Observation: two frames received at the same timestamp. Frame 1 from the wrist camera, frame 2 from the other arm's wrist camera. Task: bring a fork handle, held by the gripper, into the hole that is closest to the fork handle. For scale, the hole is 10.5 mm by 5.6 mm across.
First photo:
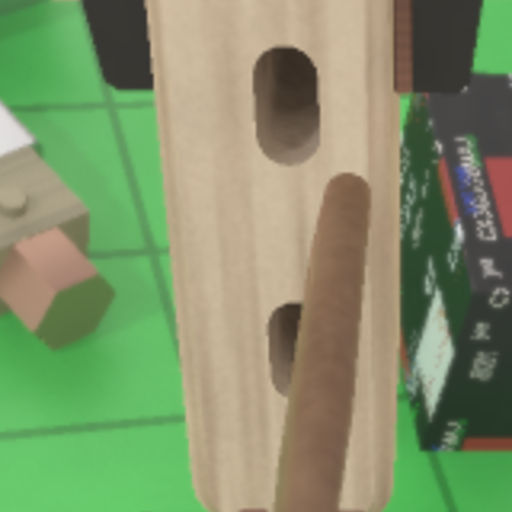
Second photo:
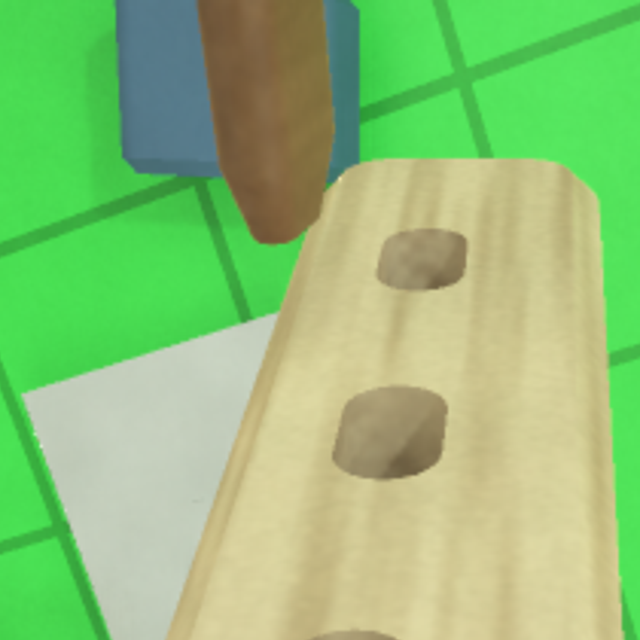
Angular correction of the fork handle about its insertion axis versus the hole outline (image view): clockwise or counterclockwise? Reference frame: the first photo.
counterclockwise

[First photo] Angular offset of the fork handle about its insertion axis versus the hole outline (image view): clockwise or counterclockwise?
clockwise

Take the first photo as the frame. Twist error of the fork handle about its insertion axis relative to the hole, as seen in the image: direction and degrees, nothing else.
clockwise 15°

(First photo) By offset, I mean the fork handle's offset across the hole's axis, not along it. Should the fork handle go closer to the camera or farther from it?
Closer

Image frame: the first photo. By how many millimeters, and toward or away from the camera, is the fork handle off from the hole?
4 mm away from the camera.

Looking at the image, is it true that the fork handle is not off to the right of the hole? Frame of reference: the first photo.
No

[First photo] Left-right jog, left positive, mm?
6 mm

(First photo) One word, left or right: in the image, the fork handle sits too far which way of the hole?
right
